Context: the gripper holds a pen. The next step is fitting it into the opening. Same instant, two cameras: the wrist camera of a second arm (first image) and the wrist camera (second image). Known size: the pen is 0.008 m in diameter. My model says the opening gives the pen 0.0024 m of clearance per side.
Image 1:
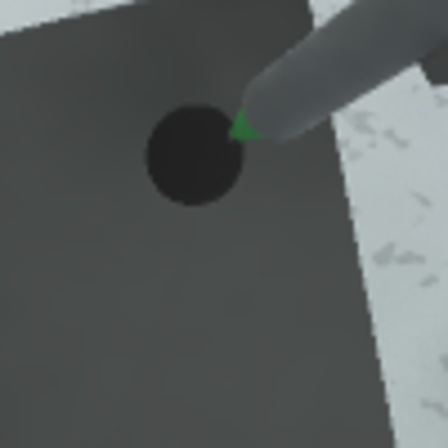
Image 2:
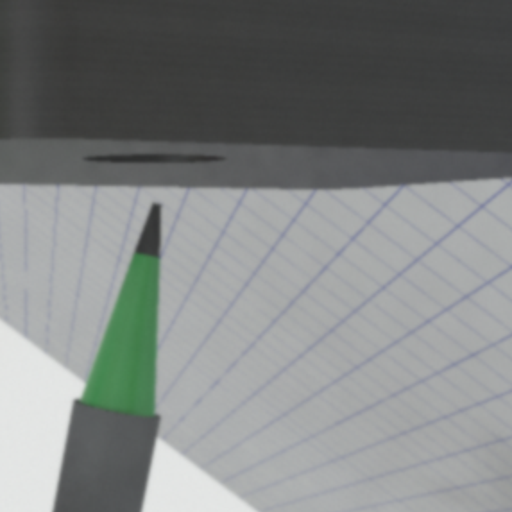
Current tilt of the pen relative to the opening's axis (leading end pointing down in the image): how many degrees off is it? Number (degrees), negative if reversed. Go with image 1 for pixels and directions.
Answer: 10
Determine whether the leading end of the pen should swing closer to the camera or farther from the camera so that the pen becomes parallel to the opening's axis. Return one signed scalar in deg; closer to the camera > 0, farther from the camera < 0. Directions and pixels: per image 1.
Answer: 4
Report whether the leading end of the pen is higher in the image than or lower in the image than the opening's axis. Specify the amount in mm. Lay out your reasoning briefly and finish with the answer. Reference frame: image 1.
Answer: Leading end at [229, 138], opening at [195, 155]
Gap along the axis ≈ 3.9 mm
Pushed straight in, it lands at [217, 140]
Its miss has a component of 13.2 px up in the image
Scale that way ≈ 7.96 px/mm
Offset = 13.2 / 7.96 = 1.7 mm
Answer: 1.7 mm higher
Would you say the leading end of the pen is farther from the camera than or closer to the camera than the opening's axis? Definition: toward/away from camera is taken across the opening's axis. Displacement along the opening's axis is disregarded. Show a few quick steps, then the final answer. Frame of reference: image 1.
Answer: Image 1: leading end at [229, 138], opening at [195, 155]
Image 2: leading end at [157, 203], opening at [154, 158]
Let g be the gap along the axis, d the offset away from image 1's camera, and s the offset downward in image 1
s ≈ -1.7 mm
In image 1 it looks 4.2 mm out along the axis: 0.35 g + 0.94 d + 0.01 s = 4.2
In image 2 it looks 3.7 mm out along the axis: 1.0 g - 0.05 d + 0.03 s = 3.7
Solving: g = 3.9 mm, d = 3.0 mm
Answer: Farther
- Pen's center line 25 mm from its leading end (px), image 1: [300, 89]
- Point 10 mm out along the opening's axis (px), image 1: [225, 153]
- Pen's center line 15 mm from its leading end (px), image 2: [123, 373]
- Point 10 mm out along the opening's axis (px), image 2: [153, 273]
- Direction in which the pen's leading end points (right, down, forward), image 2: [0.19, -0.96, -0.19]
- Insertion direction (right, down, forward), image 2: [0.00, -0.98, -0.21]
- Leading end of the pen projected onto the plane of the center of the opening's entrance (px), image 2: [157, 156]
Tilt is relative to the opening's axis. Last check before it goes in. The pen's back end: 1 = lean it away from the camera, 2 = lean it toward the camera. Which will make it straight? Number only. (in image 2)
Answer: 1
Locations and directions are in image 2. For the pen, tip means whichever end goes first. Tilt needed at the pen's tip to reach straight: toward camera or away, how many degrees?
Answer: Toward, 2°
